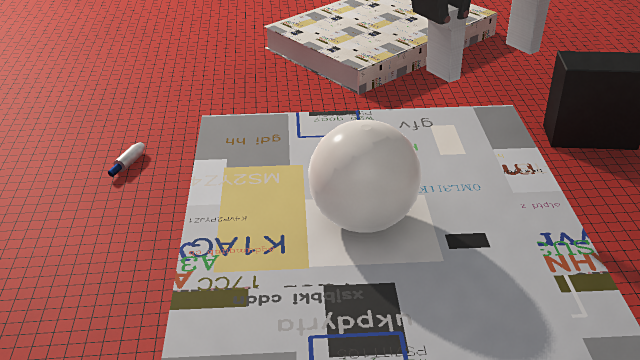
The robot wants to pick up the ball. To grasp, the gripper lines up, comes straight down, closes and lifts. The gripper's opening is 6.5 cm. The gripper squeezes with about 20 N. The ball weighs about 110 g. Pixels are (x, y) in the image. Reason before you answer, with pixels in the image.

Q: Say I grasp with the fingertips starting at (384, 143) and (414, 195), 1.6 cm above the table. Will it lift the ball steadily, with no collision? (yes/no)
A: Way in: a finger hits the ball at (401, 136).
Answer: no
